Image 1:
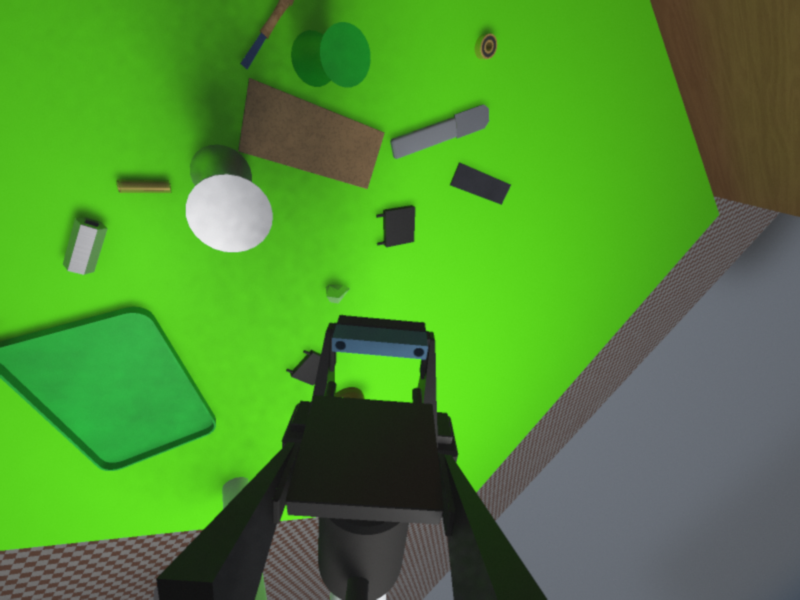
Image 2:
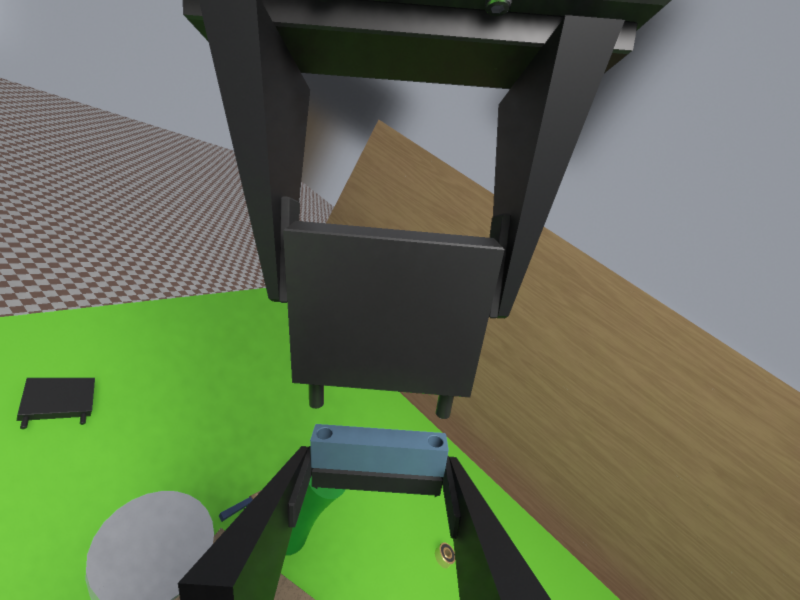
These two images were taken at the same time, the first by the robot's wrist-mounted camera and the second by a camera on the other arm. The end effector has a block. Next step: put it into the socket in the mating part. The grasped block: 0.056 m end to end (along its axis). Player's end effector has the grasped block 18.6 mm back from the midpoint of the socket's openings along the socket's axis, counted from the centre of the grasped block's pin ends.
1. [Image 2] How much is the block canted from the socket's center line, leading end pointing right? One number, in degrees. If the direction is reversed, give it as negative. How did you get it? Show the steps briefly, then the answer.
Leading end at (379, 410)
50 mm back along its center line: (392, 255)
If it were straight, that would be at (390, 252)
The difference has a component of 2.3 px right
At about 3.99 px/mm, that's 2.3 / 3.99 = 0.6 mm
Its rear end leans asin(0.6 / 50) = 1° that way, so its leading end points left
Answer: -1
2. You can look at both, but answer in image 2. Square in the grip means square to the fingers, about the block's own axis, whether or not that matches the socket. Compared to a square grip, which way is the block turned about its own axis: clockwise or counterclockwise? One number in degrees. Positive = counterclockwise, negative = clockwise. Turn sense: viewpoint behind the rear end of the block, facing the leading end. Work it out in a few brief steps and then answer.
Across its leading end, its midline runs from (309, 404) to (449, 415)
Square in the fingers, that would run from (309, 404) to (449, 415)
So it's rolled about 0°
Answer: 0
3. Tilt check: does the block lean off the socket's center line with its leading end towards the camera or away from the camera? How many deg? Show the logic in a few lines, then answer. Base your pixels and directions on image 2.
If it were straight, the block would be seen about 50° from end-on
It's seen about 47° from end-on
Its rear end leans 50 - 47 = 3° towards the camera, so its leading end points away from the camera
Answer: away, 3 degrees
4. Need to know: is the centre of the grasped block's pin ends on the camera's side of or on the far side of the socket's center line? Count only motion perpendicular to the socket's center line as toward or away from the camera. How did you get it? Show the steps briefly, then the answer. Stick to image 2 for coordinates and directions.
Image 2: leading end at (379, 410), socket at (380, 437)
Image 1: leading end at (374, 386), socket at (379, 348)
Let g be the gap along the axis, d the offset away from image 2's camera, and s the offset to the right in image 2
s ≈ -0.8 mm
In image 2 it looks 7.8 mm out along the axis: 0.72 g + 0.7 d = 7.8
In image 1 it looks 17.6 mm out along the axis: 0.6 g - 0.8 d = 17.6
Solving: g = 18.6 mm, d = -8.0 mm
Answer: camera's side
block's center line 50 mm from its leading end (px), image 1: (365, 496)
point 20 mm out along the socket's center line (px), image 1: (377, 376)
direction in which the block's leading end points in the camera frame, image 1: [0.01, -0.54, 0.84]
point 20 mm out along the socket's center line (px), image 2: (383, 390)
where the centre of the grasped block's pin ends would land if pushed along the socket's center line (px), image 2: (376, 454)
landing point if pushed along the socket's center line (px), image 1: (377, 361)
